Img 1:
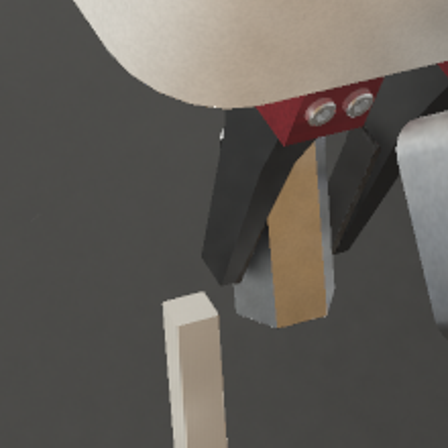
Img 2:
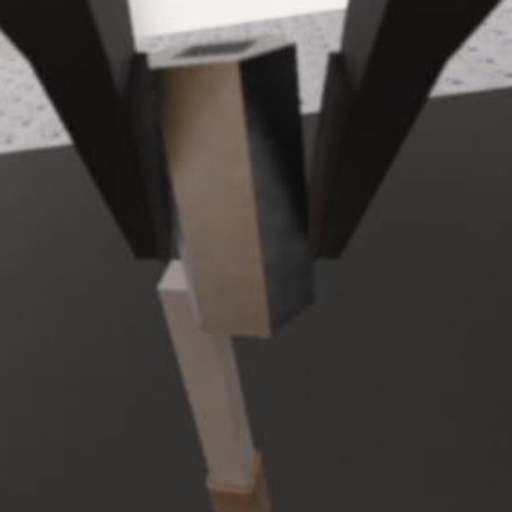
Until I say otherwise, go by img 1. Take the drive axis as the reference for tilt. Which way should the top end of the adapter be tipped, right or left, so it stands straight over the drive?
It should be tipped right.
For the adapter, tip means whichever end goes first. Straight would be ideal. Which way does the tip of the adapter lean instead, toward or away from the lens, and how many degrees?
Toward the lens, 4.7°
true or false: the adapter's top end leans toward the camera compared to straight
false
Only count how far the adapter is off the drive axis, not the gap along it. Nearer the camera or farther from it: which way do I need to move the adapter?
Farther from it.
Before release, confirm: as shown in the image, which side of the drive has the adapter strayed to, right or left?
Right
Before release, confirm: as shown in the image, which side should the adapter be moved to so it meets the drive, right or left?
Left
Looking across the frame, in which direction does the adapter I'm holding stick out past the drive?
To the right.
